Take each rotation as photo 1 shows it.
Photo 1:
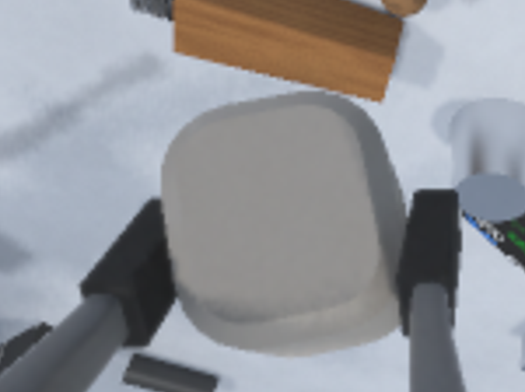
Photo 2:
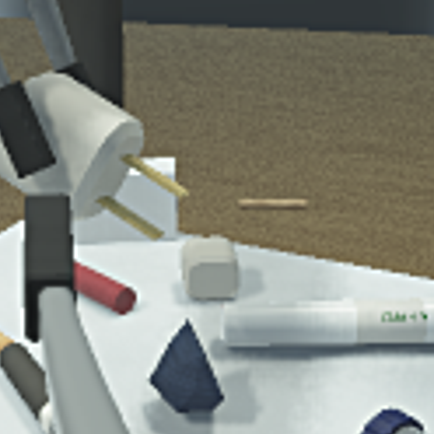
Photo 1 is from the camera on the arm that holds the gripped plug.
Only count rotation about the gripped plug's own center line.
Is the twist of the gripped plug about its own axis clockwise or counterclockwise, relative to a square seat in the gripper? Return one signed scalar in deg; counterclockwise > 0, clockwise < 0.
10
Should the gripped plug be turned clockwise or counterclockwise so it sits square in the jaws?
Clockwise
